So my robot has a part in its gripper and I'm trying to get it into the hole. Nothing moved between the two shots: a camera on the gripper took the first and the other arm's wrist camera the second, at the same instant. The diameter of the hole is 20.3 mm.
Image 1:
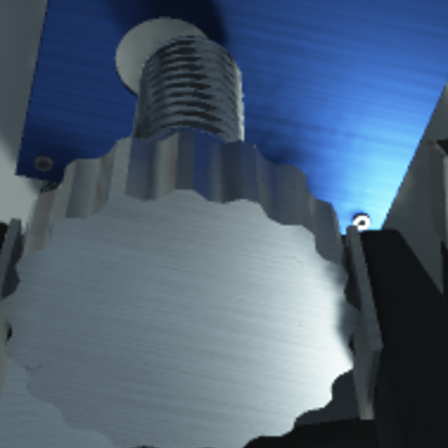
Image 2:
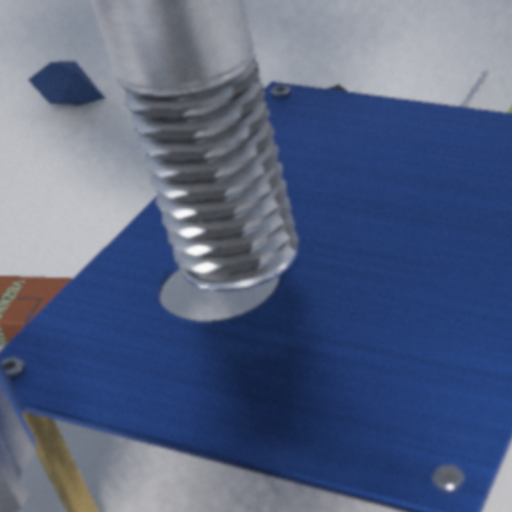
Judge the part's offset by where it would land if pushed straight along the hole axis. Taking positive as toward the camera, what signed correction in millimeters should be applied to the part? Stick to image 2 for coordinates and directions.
-2 mm

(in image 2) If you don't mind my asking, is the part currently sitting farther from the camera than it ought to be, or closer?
closer

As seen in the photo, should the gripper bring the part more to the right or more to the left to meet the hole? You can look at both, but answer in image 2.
It should bring it more to the left.

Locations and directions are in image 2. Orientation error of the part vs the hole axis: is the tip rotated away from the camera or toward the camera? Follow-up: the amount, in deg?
Toward, 2°

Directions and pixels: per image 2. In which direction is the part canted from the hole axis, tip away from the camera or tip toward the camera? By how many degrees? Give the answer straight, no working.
Toward, 2°

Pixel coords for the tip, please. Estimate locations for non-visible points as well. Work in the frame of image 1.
(190, 78)

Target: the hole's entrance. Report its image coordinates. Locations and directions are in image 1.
(165, 63)

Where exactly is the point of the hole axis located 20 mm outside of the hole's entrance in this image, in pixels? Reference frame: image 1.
(165, 118)

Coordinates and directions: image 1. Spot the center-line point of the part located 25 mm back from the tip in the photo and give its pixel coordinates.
(187, 149)

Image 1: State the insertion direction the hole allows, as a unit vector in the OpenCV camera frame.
[-0.02, -0.53, 0.85]

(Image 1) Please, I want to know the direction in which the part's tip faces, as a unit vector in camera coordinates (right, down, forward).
[0.02, -0.50, 0.86]

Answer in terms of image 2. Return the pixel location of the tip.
(239, 258)

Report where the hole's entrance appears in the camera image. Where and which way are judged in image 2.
(218, 281)

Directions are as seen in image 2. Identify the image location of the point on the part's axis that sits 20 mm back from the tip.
(209, 145)

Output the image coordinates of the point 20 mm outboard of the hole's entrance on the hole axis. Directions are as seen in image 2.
(190, 176)

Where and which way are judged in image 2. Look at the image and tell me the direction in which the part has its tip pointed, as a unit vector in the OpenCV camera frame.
[0.09, 0.71, 0.69]

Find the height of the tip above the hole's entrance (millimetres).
5 mm

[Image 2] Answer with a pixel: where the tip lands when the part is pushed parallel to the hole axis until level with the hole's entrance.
(246, 284)

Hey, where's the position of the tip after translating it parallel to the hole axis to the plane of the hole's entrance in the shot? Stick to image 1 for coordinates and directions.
(190, 65)
